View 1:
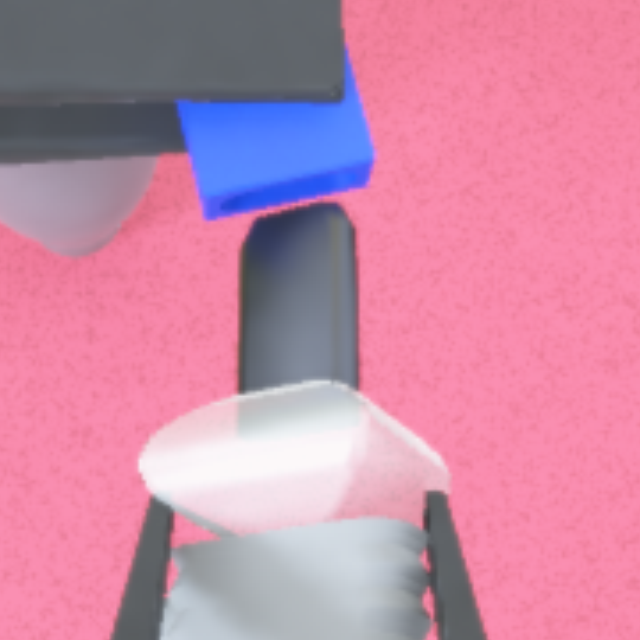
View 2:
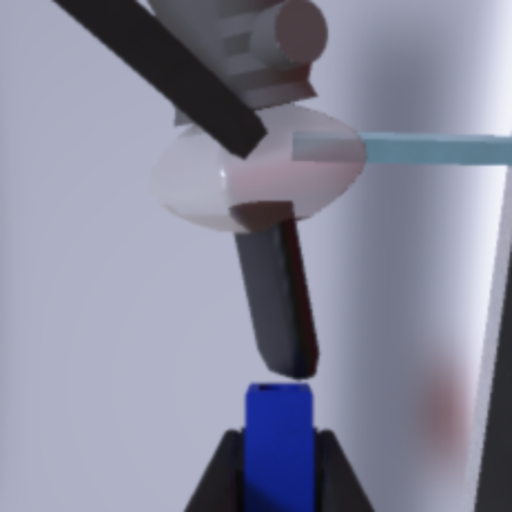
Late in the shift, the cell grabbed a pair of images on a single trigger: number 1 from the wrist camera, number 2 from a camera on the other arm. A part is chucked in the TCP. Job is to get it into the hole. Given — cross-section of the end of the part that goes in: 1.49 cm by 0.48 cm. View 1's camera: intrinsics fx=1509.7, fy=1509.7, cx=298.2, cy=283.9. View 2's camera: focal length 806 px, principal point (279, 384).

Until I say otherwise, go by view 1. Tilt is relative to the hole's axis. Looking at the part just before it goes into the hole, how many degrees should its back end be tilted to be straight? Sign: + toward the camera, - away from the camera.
-13°

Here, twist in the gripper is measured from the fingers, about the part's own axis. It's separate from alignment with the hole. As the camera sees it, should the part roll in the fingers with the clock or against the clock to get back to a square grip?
with the clock

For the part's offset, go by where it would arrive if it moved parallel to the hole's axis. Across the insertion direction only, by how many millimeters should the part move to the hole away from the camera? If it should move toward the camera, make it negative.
-2.0 mm

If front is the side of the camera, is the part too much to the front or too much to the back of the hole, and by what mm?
Too much to the back, 2.0 mm.

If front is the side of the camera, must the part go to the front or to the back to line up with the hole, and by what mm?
To the front, 2.0 mm.

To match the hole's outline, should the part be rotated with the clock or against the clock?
with

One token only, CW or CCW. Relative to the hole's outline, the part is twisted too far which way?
CCW

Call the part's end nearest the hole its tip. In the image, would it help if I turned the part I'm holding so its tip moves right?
No

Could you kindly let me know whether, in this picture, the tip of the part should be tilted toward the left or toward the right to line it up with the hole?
The tip should be tilted toward the left.
